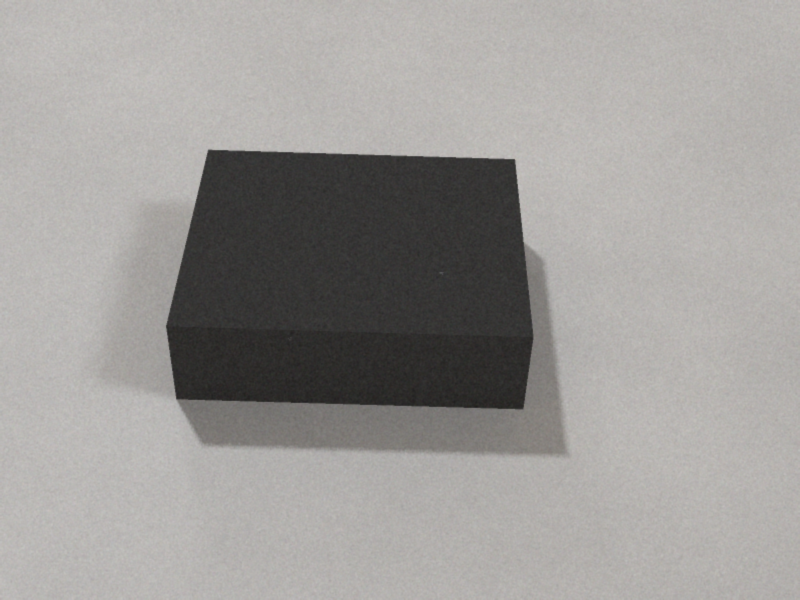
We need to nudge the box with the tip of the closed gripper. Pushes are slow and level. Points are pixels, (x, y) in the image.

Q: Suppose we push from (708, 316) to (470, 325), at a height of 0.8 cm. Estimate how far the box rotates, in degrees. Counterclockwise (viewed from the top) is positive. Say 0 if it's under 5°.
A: -12
